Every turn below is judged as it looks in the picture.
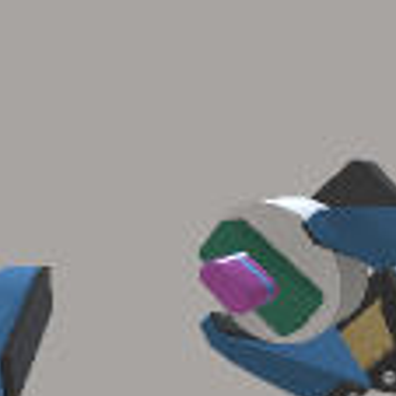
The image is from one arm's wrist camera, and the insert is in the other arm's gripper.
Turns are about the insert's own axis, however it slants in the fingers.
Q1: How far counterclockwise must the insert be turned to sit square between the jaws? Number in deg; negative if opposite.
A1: -7
